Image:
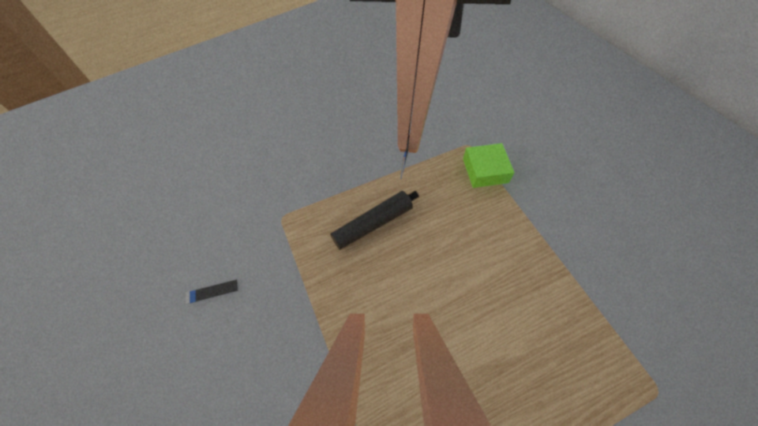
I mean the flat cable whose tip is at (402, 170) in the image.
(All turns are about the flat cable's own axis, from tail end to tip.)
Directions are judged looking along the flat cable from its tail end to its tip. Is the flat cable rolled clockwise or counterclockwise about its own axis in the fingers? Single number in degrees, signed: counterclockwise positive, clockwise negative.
5

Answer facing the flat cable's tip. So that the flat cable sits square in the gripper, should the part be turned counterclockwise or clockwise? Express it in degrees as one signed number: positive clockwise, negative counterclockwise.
-5

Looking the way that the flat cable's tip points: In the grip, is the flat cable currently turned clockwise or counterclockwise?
Counterclockwise
